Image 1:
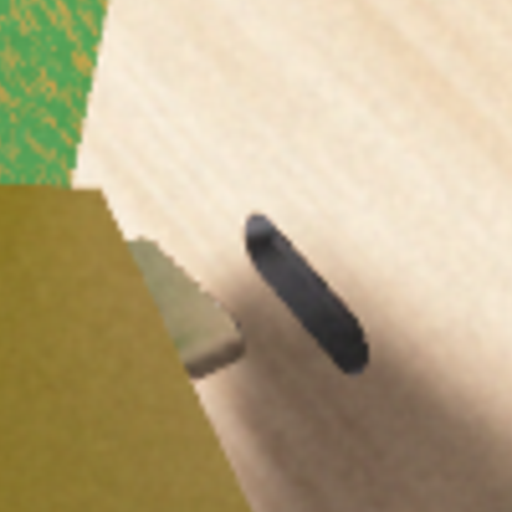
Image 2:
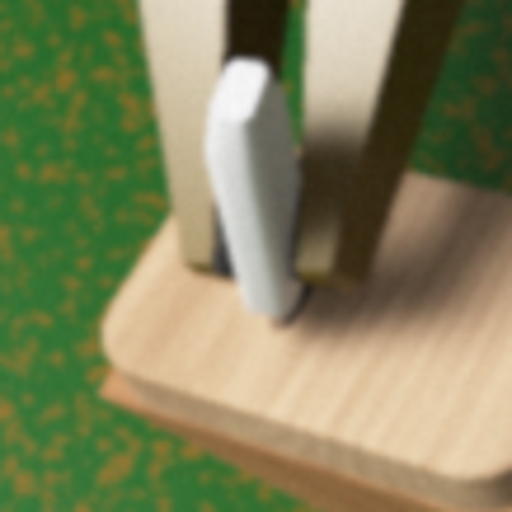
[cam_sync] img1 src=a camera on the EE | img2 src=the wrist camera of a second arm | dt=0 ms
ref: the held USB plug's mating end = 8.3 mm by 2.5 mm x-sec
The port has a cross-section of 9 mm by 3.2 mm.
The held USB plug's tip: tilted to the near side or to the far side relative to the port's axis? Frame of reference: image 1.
Near side
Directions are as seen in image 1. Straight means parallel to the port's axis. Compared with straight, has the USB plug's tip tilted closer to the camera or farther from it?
Closer to the camera.
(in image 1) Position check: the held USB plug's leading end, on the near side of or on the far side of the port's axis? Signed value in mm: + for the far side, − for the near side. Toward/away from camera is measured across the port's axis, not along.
2.7
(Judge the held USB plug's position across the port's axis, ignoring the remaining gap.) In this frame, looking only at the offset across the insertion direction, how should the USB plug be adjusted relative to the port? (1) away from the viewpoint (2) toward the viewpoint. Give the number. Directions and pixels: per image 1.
2
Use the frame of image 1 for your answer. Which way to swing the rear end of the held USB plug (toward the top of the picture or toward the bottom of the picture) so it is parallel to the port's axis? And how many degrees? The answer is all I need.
7° up
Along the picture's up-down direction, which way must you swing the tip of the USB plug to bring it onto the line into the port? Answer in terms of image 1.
Downward
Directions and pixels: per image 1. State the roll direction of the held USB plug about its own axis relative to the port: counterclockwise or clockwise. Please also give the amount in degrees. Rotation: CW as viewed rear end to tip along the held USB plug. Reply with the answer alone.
12° counterclockwise
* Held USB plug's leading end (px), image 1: [194, 293]
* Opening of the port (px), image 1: [304, 292]
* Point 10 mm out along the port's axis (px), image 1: [106, 361]
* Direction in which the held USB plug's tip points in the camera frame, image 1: [0.87, -0.35, 0.36]
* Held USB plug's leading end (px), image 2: [285, 306]
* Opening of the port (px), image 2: [293, 304]
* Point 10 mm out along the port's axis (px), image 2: [272, 259]
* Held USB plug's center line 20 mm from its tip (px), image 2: [266, 219]
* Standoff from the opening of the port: 3.5 mm
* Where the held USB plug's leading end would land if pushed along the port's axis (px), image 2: [292, 322]
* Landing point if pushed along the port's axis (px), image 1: [260, 271]
